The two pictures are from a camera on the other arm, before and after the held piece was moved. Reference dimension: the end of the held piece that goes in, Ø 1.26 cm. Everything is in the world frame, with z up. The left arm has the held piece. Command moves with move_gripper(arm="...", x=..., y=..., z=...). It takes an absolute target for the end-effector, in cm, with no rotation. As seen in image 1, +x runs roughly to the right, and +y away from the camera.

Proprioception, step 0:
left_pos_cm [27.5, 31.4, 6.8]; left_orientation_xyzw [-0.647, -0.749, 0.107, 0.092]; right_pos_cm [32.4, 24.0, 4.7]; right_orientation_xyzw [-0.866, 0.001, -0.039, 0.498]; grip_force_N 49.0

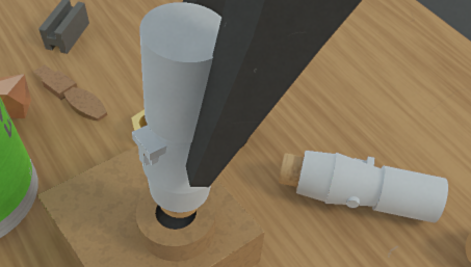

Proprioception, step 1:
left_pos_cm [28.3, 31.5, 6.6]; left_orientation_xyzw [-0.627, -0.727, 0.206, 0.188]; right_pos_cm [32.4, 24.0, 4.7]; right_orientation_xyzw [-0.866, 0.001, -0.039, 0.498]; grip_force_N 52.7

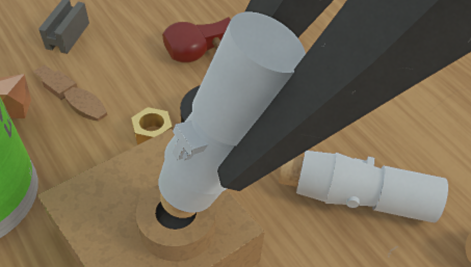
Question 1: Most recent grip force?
52.7 N

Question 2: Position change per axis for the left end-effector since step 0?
[0.8, 0.1, -0.2]

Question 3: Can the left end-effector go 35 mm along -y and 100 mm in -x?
move_gripper(arm="left", x=18.3, y=28.0, z=6.6)
